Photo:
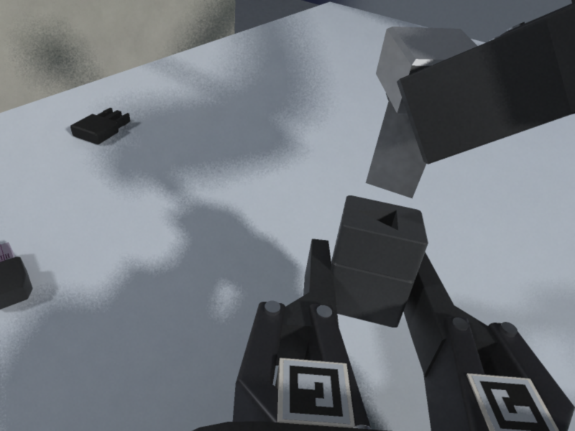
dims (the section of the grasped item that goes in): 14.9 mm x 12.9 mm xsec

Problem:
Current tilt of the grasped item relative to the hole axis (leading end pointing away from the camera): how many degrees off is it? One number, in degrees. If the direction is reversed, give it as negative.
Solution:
18.0
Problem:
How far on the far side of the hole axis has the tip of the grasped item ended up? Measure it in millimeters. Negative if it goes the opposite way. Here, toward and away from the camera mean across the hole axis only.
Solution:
-4
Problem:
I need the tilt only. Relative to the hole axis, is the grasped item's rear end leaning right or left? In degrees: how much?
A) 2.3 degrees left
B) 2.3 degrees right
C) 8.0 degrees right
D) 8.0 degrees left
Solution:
B
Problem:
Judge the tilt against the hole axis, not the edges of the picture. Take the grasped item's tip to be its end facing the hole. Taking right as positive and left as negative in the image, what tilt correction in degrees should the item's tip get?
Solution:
2.3°
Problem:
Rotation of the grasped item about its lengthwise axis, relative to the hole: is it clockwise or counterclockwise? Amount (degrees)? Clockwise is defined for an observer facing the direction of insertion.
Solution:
counterclockwise, 19.6 degrees
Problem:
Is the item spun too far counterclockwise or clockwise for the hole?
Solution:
Counterclockwise
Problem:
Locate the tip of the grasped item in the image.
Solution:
(391, 182)
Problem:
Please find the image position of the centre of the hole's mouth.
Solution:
(384, 216)
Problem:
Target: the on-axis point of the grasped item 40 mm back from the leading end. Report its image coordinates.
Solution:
(434, 58)
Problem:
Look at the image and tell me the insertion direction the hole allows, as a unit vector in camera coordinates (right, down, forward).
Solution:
[-0.14, 0.87, 0.47]
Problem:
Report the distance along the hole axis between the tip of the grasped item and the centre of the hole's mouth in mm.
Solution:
14 mm
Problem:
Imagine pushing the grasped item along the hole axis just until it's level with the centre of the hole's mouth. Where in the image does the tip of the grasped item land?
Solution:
(380, 221)
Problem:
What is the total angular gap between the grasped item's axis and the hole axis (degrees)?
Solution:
18.1 degrees
